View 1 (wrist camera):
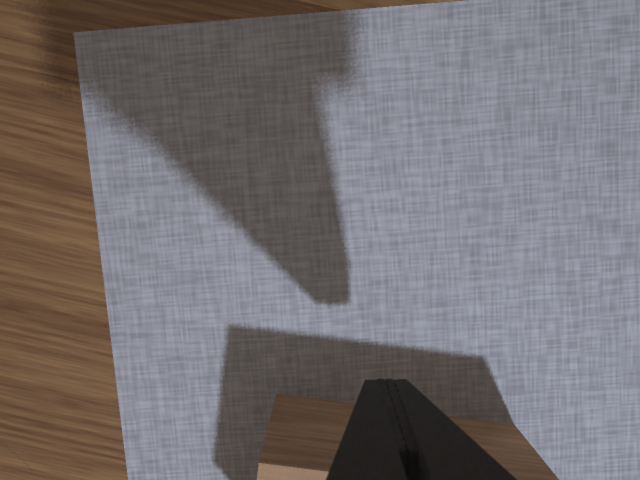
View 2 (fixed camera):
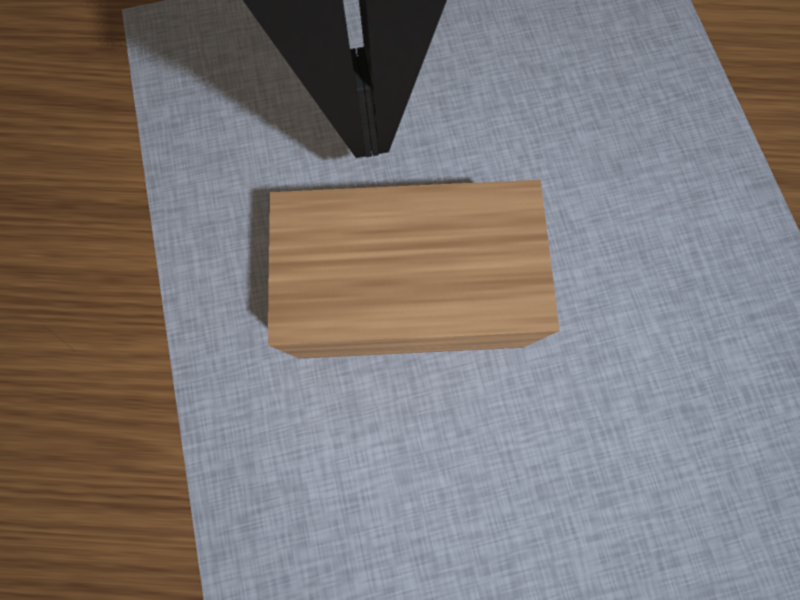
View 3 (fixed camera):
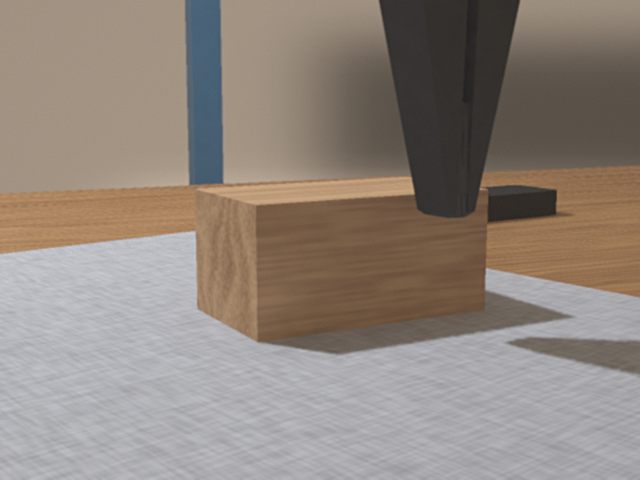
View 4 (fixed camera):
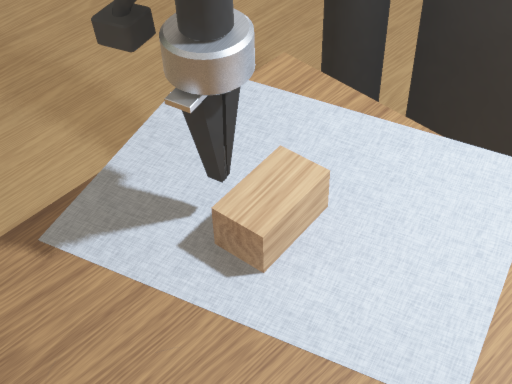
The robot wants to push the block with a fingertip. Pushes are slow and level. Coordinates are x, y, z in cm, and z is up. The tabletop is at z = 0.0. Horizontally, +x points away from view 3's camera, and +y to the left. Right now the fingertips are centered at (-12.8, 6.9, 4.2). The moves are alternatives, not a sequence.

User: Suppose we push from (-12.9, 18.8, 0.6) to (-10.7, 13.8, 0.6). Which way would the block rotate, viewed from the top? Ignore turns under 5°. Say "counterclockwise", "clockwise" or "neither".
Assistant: neither

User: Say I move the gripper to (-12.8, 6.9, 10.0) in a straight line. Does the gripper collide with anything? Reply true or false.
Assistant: false

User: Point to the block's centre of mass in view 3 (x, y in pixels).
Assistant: (340, 249)

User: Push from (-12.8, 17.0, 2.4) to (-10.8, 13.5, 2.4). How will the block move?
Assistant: It slides along with almost no turn.

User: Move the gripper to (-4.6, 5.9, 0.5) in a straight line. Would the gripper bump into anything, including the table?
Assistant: Yes
